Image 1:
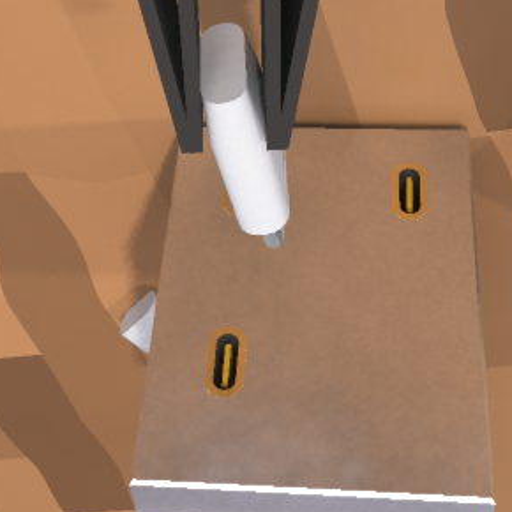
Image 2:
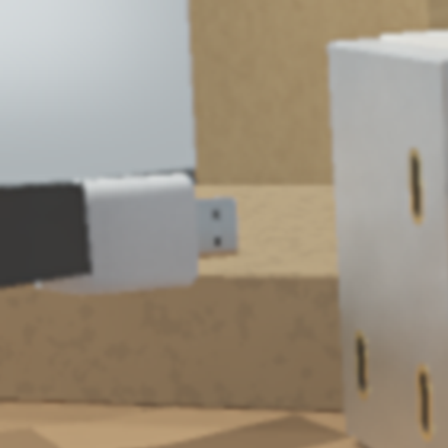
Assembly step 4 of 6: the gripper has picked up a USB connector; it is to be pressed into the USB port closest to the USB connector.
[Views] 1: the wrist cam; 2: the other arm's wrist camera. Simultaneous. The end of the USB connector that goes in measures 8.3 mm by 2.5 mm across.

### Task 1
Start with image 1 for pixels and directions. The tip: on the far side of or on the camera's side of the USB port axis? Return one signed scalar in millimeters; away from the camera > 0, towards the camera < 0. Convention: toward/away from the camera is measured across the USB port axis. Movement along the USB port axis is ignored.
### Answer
3.2
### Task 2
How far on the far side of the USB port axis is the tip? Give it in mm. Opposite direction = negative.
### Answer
3.2
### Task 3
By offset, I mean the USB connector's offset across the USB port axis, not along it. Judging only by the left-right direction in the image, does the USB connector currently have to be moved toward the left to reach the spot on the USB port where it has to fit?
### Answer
Yes
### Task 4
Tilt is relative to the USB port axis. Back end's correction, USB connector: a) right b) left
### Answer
a
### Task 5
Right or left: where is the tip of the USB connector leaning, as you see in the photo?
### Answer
right
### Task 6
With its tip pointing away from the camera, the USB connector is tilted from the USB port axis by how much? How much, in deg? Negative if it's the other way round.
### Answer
1
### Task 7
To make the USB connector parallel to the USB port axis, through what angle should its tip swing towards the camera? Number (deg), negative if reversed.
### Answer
1
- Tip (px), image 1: (273, 221)
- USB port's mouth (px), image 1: (226, 361)
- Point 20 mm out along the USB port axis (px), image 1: (214, 270)
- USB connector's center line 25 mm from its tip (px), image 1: (230, 86)
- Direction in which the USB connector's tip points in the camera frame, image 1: [0.24, 0.70, 0.68]
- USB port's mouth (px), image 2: (416, 186)
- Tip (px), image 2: (235, 226)
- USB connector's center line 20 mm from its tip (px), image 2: (99, 236)
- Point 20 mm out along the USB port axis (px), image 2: (280, 199)
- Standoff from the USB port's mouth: 24.4 mm
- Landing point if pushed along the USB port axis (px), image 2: (397, 209)
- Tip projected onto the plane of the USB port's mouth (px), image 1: (282, 336)
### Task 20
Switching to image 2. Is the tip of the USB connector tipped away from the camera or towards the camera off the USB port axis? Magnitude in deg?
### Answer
Away, 9°
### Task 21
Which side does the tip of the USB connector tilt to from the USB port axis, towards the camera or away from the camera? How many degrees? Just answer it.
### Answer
Away, 9°
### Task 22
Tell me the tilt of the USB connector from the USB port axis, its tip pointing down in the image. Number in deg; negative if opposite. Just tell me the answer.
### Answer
1
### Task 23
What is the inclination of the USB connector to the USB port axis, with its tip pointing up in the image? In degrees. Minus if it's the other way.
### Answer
-1
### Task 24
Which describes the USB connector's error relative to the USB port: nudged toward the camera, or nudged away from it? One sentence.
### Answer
It's nudged away from the camera.
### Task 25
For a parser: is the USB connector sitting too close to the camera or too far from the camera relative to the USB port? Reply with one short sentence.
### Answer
It is too far from the camera.
